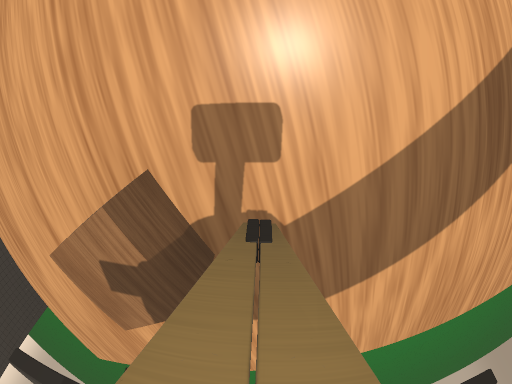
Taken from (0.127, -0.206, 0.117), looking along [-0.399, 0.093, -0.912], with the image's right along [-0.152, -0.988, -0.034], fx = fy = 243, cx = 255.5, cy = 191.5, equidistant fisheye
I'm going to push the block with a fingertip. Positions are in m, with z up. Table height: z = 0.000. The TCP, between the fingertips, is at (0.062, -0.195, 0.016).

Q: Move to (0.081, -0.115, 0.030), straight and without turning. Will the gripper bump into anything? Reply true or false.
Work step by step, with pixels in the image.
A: Path of the gripper's tip: (259, 229) to (100, 226)
Height above the table: 0.016 m to 0.030 m
After 0.031 m, a finger hits the block at (153, 267).
Answer: true

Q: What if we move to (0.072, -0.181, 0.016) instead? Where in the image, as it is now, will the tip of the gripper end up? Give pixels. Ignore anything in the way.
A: (229, 216)

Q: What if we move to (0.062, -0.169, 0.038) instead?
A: (199, 262)

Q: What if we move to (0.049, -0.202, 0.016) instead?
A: (276, 249)

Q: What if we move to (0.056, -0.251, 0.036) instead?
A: (384, 247)

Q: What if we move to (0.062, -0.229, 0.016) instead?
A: (328, 220)
